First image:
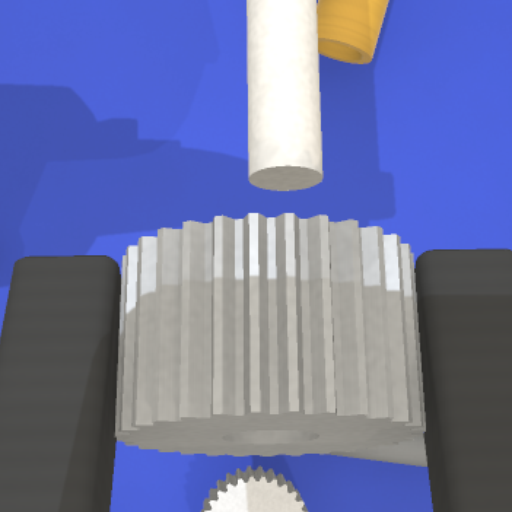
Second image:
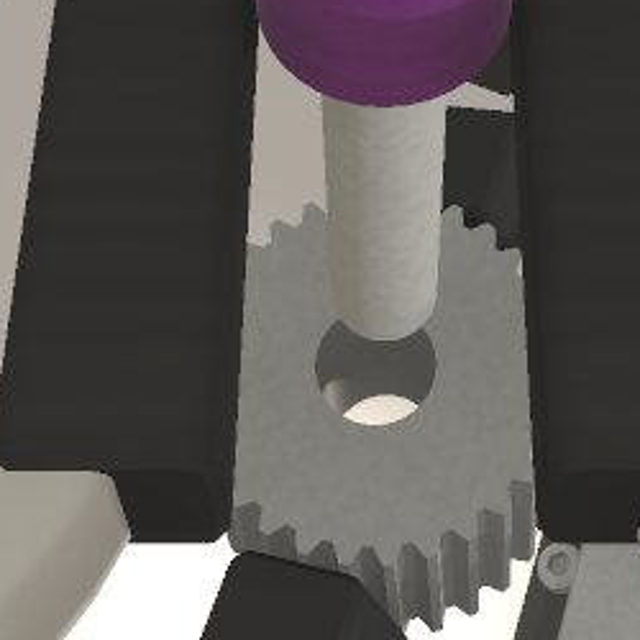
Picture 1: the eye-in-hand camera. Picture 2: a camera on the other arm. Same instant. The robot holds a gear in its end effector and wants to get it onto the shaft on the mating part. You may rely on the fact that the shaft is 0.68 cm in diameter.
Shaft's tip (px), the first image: (285, 178)
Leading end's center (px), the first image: (268, 262)
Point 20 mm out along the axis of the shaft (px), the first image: (291, 400)
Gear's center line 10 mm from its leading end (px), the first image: (269, 375)
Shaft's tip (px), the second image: (384, 289)
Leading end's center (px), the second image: (375, 364)
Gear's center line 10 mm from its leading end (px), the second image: (382, 422)
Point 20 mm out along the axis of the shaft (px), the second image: (384, 408)
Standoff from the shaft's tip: 0.0079 m
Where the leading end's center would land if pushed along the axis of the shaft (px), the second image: (375, 314)
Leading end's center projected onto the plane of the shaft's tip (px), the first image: (266, 179)
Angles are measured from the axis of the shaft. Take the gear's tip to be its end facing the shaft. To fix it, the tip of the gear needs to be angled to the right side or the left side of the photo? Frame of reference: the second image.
It needs to be angled to the right side.
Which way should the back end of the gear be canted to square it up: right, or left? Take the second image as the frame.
It should be canted left.
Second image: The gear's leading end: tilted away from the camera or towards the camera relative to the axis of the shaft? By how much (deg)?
1° away
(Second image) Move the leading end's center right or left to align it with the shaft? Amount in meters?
0.0006 m right
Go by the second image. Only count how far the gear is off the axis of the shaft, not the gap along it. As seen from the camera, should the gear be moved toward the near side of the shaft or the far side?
far
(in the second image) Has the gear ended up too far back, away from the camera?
No
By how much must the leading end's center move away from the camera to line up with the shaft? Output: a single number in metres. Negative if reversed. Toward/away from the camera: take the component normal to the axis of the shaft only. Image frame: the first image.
0.0000
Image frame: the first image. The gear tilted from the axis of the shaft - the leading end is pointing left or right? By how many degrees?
0°
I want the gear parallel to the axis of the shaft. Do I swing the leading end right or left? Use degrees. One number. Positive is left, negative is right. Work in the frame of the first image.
0
